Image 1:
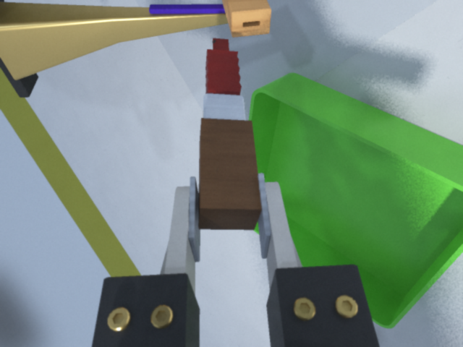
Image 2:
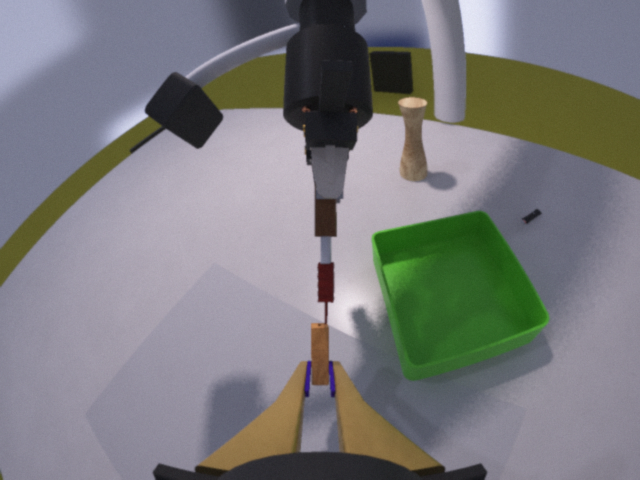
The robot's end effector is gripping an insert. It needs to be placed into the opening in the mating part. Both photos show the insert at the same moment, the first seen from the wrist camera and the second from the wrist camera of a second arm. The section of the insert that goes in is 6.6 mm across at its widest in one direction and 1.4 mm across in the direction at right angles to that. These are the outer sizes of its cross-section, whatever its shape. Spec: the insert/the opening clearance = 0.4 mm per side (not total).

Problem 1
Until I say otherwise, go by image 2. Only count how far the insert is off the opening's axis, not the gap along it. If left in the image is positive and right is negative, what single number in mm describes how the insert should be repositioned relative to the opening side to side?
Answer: +4 mm
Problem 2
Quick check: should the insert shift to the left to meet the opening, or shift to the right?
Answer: It should shift to the left.
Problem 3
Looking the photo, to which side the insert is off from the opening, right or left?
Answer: Right
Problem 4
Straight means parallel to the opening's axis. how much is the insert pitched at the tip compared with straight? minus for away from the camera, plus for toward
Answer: -6°
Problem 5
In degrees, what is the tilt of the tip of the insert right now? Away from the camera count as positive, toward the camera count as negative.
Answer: +6°
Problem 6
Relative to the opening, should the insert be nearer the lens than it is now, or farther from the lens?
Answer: Farther
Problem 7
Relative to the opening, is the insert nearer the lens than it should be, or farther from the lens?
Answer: Nearer
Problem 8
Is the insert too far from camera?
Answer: No
